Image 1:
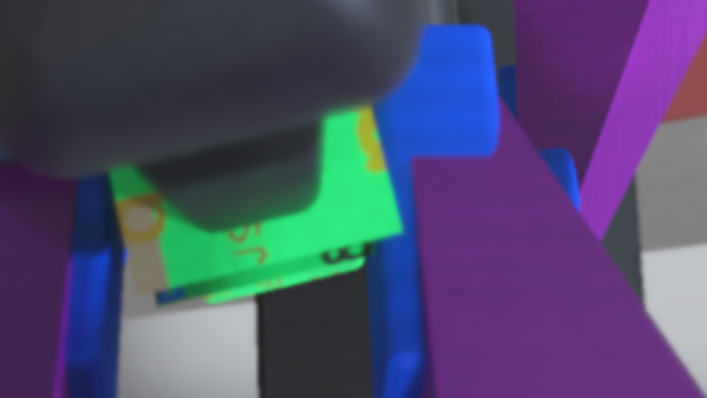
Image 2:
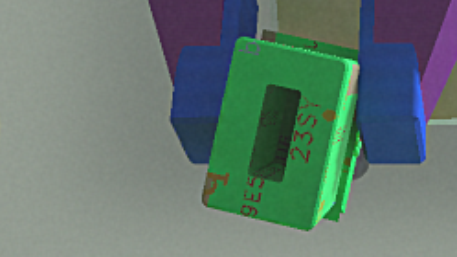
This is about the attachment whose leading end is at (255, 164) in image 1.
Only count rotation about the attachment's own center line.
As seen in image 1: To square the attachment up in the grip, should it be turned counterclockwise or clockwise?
Clockwise
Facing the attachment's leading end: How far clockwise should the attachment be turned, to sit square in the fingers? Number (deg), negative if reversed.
-13
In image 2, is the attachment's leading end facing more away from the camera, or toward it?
Toward
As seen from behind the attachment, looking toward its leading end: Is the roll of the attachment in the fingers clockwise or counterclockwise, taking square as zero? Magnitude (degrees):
Counterclockwise, 13°
